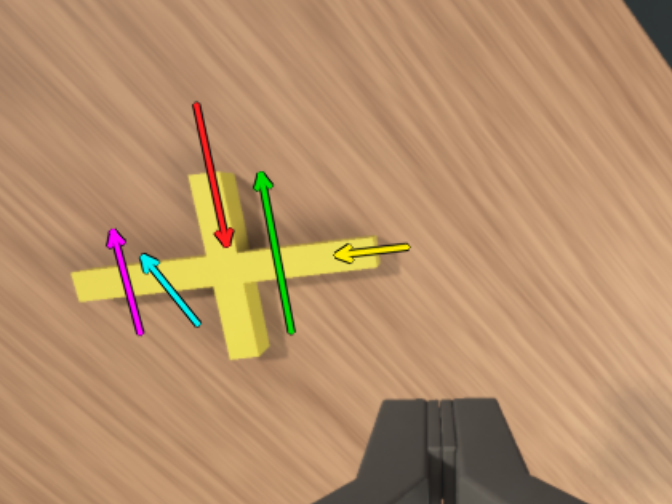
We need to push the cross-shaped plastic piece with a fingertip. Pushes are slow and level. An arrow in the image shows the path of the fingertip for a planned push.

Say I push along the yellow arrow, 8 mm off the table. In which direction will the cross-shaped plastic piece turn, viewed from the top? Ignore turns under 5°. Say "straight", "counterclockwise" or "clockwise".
straight

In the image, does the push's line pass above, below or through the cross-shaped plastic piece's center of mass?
Through it

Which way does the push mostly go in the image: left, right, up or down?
left

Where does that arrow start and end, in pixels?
From [407, 246] to [337, 255]
